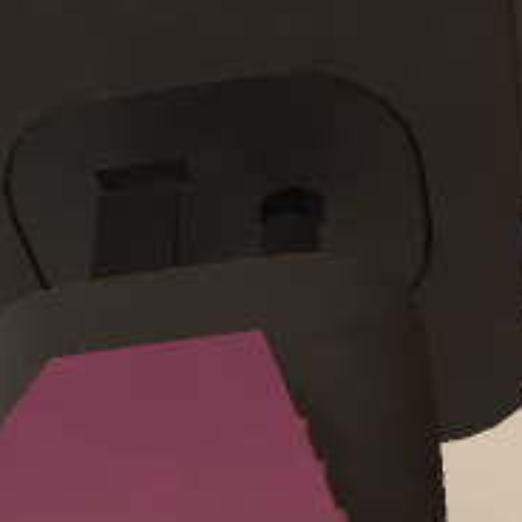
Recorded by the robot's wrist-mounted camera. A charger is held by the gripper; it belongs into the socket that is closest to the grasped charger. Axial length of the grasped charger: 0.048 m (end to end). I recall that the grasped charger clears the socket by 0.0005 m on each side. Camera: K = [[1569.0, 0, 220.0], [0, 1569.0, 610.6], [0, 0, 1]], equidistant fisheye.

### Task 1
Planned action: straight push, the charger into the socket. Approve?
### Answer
Yes. It's lined up and straight, so push it straight in.
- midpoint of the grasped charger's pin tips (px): (218, 239)
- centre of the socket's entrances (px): (222, 221)
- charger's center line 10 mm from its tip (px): (217, 332)
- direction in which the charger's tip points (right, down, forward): [0.01, -0.86, 0.50]
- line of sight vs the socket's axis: 46°
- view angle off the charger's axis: 46°
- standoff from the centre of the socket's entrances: 2 mm
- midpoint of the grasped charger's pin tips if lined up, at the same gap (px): (221, 238)
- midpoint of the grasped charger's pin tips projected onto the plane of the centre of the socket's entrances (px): (219, 222)
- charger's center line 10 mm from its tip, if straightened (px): (217, 332)
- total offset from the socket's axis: 0 mm
